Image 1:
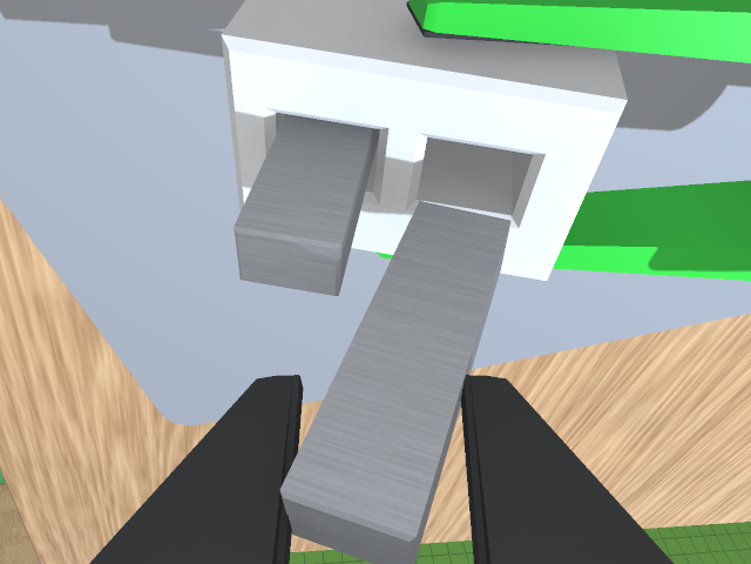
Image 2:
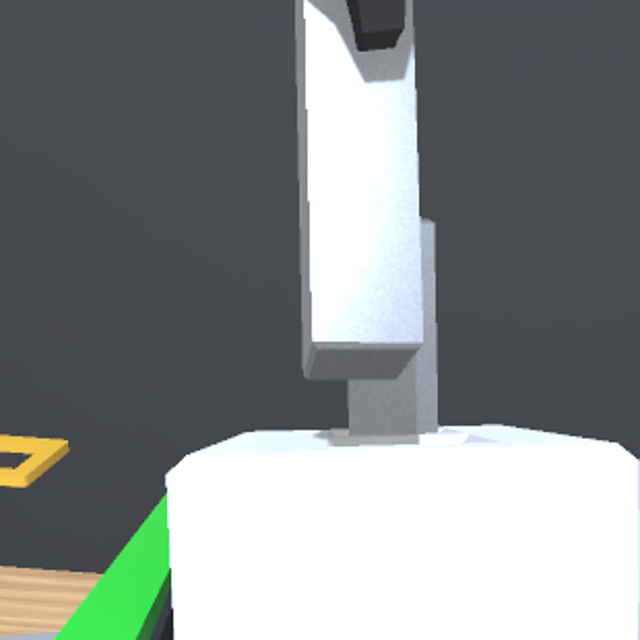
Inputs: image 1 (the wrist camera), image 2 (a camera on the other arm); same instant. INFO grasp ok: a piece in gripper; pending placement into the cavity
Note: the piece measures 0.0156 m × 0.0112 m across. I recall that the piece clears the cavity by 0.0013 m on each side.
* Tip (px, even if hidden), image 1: [461, 233]
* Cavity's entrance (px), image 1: [471, 183]
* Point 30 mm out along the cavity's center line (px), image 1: [463, 312]
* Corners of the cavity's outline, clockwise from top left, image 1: [426, 142], [533, 160], [512, 221], [415, 205]
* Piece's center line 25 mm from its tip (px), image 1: [421, 340]
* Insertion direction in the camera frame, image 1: [0.14, -0.73, 0.67]
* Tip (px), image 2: [359, 365]
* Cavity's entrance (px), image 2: [405, 439]
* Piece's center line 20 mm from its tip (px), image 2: [354, 185]
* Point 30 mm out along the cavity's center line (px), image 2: [399, 154]
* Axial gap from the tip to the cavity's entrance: 8.2 mm
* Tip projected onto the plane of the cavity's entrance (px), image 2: [361, 440]
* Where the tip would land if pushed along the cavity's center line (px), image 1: [464, 204]
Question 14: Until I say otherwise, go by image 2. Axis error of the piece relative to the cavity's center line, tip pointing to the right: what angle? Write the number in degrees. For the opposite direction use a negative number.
0
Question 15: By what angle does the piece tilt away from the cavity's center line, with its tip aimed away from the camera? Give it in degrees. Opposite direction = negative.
-11
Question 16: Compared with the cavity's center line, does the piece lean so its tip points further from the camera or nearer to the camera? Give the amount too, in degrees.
11° nearer
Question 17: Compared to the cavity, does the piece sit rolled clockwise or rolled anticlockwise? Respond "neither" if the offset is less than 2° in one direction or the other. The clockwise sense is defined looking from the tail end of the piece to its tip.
Anticlockwise
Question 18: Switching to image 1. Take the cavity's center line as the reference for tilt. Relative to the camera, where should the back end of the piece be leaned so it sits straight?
Away from the camera
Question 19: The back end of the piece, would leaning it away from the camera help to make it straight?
Yes
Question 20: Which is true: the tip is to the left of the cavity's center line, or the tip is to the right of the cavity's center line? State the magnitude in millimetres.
1.1 mm left
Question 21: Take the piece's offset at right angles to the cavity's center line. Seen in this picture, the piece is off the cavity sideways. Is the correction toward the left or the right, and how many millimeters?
Toward the right, 1.1 mm
